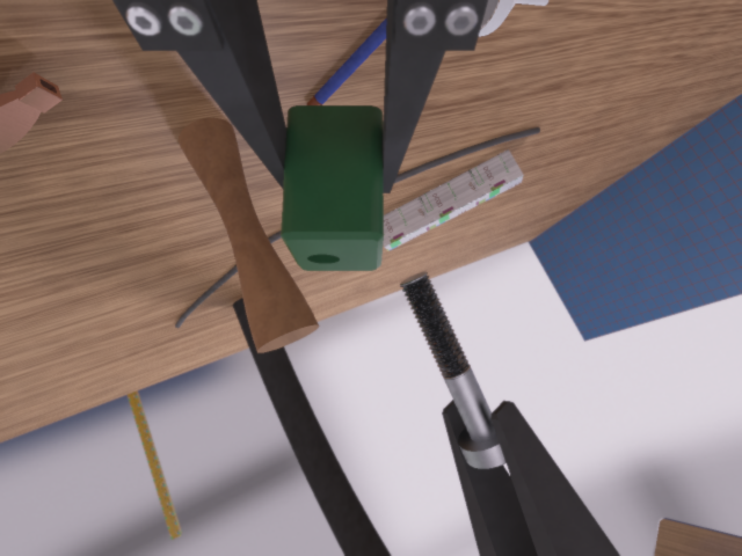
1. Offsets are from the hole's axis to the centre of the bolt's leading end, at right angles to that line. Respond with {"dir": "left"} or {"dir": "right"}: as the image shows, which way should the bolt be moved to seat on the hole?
{"dir": "left"}
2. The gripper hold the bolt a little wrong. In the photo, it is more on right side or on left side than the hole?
Right side
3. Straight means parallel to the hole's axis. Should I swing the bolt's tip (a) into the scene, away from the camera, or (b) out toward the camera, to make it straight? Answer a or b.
a
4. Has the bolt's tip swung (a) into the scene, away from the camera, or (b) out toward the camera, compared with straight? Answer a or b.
b
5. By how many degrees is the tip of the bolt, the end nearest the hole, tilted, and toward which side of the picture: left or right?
25° to the left
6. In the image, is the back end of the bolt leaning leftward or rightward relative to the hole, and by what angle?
Rightward, 25°
